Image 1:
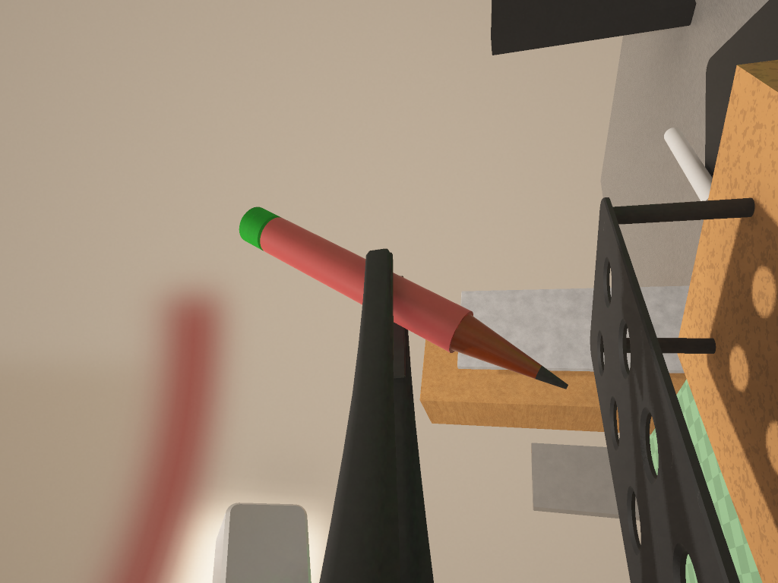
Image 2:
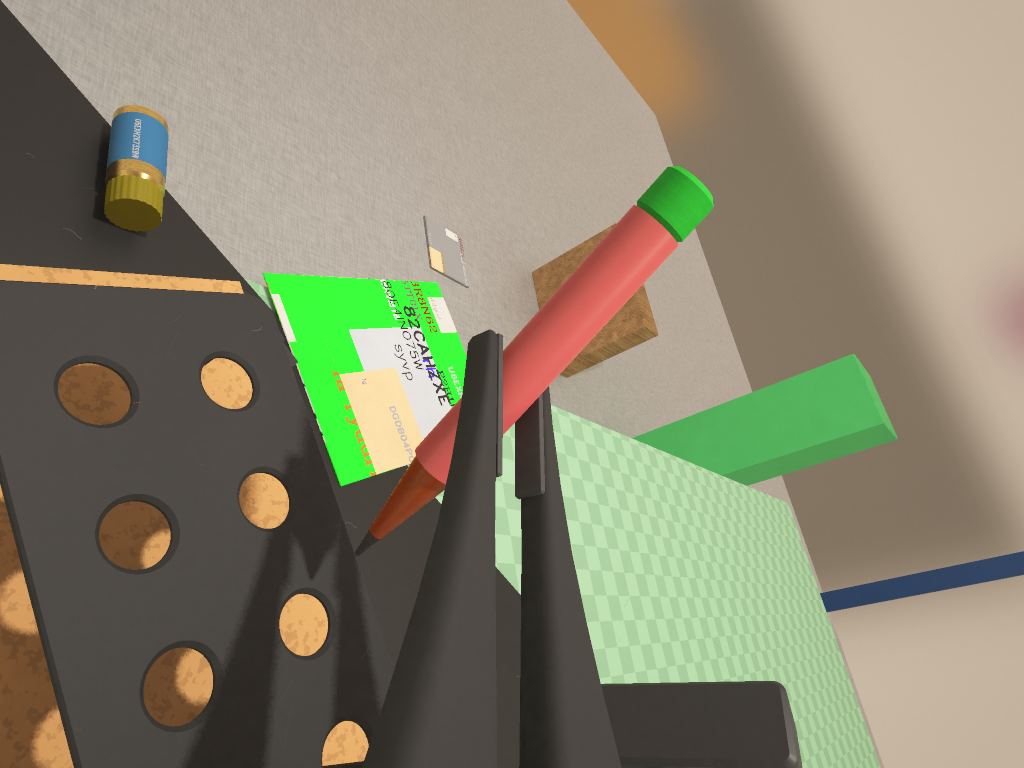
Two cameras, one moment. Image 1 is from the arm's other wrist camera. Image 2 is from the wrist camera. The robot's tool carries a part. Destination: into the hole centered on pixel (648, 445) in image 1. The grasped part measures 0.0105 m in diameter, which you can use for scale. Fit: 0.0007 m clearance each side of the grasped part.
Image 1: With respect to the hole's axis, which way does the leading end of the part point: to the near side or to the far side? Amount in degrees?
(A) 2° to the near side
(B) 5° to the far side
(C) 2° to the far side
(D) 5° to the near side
D
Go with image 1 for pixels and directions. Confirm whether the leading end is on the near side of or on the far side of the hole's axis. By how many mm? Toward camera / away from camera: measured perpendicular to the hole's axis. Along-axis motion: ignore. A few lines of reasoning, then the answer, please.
Image 1: leading end at (567, 387), hole at (648, 445)
Image 2: leading end at (356, 554), hole at (308, 623)
Let g be the gap along the axis, d the offset away from image 1's camera, and s the offset downward in image 1
s ≈ -10.3 mm
In image 1 it looks 13.7 mm out along the axis: 0.98 g + 0.2 d + 0.01 s = 13.7
In image 2 it looks 11.2 mm out along the axis: 0.6 g - 0.68 d - 0.42 s = 11.2
Solving: g = 13.7 mm, d = 2.0 mm
Answer: 2.0 mm to the far side
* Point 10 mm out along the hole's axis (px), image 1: (590, 441)
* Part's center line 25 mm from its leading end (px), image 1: (460, 331)
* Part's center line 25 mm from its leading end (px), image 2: (438, 464)
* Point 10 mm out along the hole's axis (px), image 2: (340, 613)
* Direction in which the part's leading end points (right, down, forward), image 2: [-0.66, 0.73, 0.18]
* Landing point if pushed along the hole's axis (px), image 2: (313, 570)
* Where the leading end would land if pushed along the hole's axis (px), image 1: (641, 389)
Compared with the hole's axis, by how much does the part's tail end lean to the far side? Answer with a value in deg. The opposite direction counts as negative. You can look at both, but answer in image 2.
13
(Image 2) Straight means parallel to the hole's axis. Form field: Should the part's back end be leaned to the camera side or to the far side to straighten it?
The back end should be leaned 13° to the camera side.
